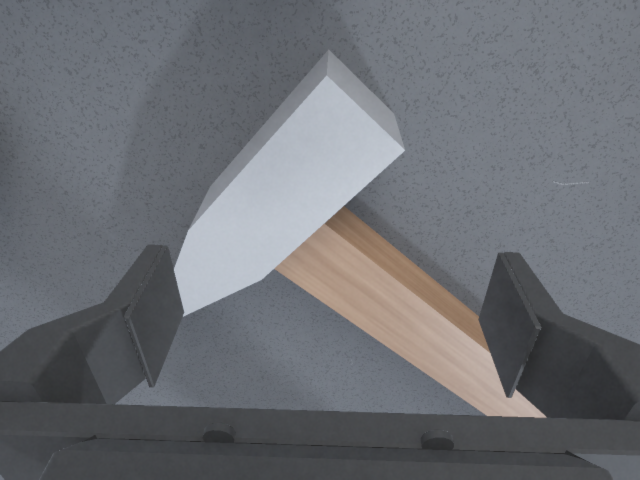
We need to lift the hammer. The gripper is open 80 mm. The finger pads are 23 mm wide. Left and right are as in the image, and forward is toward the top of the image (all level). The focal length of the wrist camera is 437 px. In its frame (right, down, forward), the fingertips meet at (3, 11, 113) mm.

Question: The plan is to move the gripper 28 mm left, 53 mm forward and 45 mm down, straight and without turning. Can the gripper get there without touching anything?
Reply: Yes
